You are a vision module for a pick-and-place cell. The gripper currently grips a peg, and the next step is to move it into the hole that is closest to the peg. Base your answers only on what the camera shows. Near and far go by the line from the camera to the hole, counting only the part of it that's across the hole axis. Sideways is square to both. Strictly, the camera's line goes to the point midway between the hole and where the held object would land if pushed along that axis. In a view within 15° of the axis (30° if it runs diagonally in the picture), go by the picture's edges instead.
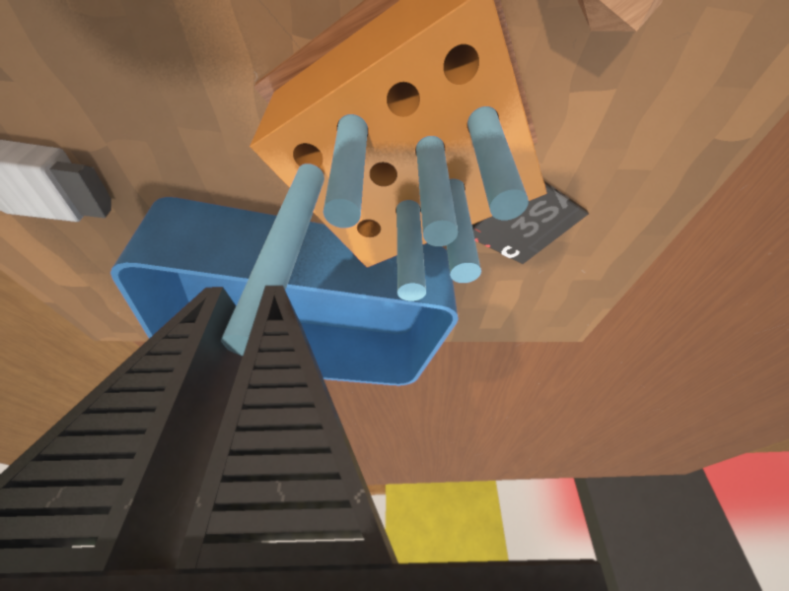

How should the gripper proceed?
Tilt the peg's back end 5.0° right, pivoting on its tip. Move the peg 2 mm left and 4 mm closer to the camera. Then guide it straight in.
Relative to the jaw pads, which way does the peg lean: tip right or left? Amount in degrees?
4.5° right
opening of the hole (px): [308, 157]
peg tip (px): [310, 176]
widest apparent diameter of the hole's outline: 32 px
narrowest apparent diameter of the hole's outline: 25 px
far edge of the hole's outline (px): [305, 169]
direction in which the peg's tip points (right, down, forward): [0.06, -0.78, 0.62]
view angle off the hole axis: 33.4°
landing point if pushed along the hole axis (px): [312, 171]
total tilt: 5.0°
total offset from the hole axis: 5 mm
